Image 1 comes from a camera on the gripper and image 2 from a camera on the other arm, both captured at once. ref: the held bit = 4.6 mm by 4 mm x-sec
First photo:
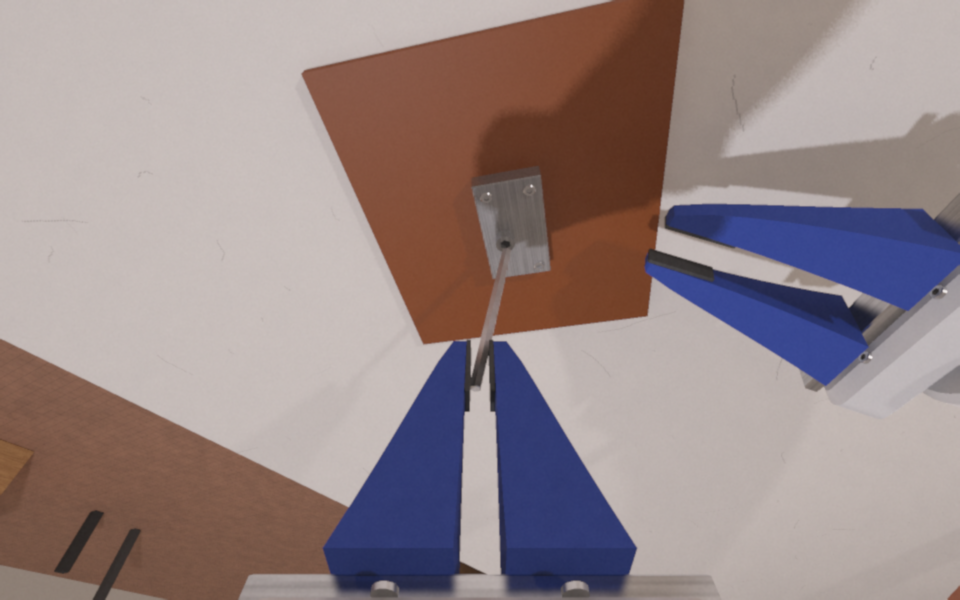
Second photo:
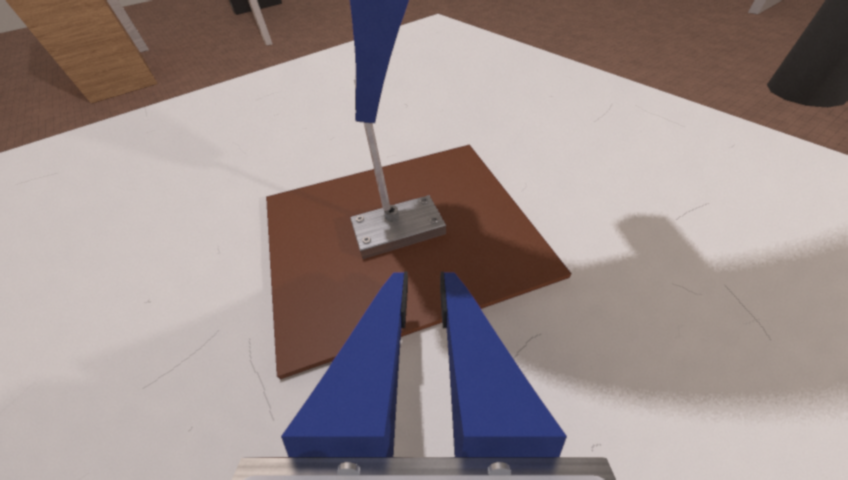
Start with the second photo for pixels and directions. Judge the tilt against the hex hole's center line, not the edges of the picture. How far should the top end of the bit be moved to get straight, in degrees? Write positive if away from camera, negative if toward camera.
-11°

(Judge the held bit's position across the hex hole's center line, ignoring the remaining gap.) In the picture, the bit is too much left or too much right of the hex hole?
Too much left

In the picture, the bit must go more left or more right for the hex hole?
More right
